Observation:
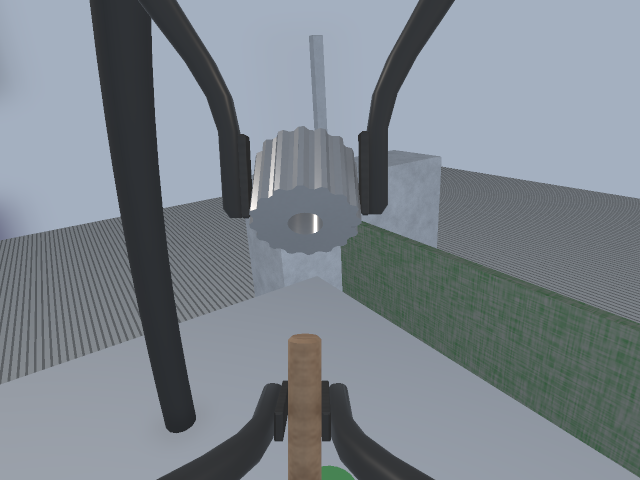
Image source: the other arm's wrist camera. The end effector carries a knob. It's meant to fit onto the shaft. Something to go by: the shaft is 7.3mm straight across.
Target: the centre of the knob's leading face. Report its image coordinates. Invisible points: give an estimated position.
(305, 224)

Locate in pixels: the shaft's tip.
(304, 336)

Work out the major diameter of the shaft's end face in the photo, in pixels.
27 px

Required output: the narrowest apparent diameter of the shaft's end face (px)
6 px

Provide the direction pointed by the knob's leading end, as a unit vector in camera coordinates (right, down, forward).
[0.01, 0.82, -0.58]

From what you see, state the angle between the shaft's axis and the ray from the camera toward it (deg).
78°

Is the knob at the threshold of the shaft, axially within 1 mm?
No

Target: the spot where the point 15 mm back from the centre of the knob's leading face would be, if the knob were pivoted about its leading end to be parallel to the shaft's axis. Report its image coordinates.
(305, 154)

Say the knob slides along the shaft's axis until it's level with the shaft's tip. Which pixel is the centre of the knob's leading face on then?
(305, 338)

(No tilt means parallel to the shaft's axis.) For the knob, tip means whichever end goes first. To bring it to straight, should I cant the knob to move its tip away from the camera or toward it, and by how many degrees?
Tip away from the camera, 34°

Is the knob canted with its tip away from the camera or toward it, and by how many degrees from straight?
Tip toward the camera, 34°

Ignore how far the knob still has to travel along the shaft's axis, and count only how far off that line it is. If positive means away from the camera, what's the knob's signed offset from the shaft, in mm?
-2.1 mm

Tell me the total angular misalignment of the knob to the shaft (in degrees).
34°

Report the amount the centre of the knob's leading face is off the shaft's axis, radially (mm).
2.1 mm
